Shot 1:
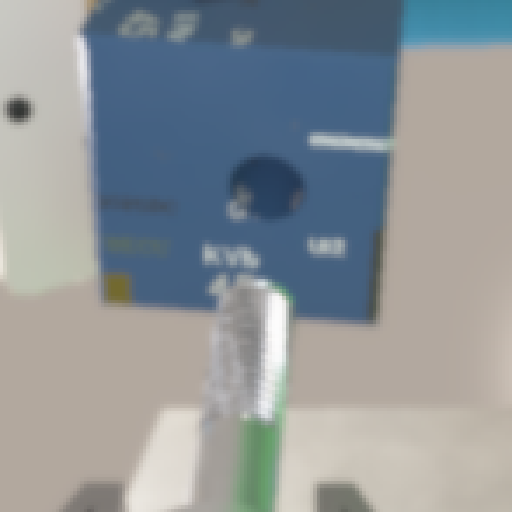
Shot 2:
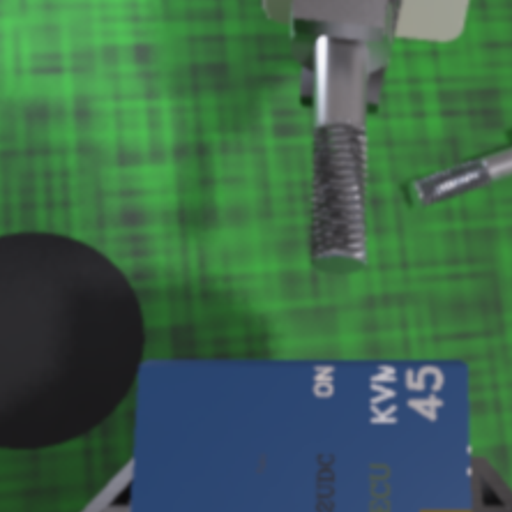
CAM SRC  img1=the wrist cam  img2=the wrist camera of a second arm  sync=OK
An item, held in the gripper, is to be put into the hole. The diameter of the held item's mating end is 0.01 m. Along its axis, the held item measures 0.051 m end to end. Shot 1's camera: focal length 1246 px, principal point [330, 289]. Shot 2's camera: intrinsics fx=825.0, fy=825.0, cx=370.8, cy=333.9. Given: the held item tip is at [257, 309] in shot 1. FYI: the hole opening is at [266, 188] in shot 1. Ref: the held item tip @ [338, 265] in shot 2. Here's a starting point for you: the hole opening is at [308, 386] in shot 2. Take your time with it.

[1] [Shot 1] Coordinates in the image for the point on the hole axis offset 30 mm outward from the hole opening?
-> [237, 320]
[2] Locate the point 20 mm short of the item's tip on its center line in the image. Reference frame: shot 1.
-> [242, 415]
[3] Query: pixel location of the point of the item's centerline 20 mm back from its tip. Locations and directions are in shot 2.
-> [339, 159]
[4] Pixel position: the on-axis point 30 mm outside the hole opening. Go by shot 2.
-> [311, 214]
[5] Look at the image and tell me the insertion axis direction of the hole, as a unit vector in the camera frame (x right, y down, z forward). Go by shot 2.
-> [0.00, 0.98, -0.21]
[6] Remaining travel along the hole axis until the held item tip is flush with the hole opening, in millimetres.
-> 21.3 mm
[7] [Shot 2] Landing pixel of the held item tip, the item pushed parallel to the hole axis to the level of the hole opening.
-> [337, 387]
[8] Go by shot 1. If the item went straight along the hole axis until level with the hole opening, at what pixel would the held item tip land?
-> [276, 217]
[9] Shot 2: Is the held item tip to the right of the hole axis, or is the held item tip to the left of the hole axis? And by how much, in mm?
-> 4.8 mm right
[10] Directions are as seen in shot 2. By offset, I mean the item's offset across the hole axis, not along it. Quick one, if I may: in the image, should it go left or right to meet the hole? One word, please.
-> left
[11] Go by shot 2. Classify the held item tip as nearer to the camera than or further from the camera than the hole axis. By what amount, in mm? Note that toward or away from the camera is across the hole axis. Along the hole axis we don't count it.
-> 1.1 mm further
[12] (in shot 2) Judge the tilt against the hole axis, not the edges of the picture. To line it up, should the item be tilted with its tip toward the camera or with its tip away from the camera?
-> Tilt it 3° with its tip away from the camera.
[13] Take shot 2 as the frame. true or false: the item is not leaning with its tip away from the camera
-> true
